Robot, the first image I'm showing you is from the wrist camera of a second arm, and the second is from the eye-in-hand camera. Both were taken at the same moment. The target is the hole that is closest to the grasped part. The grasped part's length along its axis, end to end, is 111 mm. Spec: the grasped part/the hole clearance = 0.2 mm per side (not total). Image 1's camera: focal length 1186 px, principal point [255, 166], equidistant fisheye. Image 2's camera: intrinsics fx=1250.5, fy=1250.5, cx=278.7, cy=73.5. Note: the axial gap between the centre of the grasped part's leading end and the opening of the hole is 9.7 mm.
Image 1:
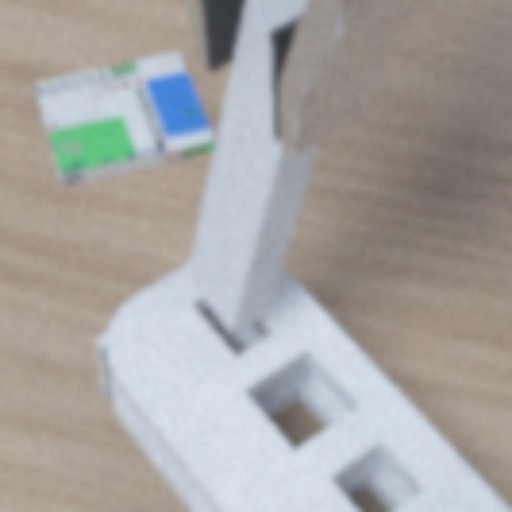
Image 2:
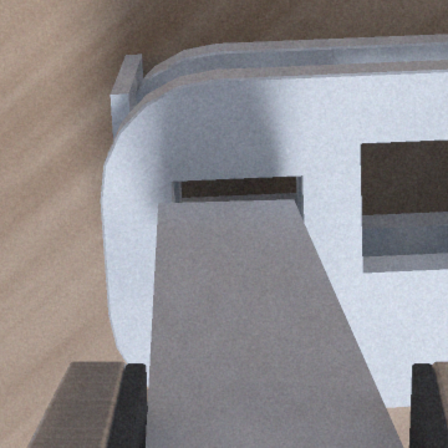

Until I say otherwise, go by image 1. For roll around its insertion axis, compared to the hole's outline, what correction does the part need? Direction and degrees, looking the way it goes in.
Counterclockwise 1.9°
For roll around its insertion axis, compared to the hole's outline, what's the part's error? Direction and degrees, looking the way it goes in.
Clockwise 1.9°
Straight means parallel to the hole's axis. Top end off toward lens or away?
away
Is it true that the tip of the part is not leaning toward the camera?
No
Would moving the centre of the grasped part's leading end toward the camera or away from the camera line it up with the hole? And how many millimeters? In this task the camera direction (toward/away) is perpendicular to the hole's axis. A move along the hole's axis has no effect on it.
Toward, 1.1 mm
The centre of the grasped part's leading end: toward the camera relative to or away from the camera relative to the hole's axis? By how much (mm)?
Away, 1.1 mm
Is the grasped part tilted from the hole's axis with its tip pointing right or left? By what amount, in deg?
Left, 7.0 degrees
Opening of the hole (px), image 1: [231, 319]
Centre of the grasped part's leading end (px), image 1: [227, 295]
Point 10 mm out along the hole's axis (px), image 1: [232, 298]
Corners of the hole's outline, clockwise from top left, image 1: [191, 303], [226, 282], [272, 334], [236, 357]
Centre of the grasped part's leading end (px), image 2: [226, 239]
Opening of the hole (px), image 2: [238, 214]
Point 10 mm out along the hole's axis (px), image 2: [238, 236]
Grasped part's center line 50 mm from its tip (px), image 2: [245, 346]
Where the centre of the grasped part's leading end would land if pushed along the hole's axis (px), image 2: [227, 217]
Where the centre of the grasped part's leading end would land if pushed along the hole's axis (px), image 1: [226, 315]
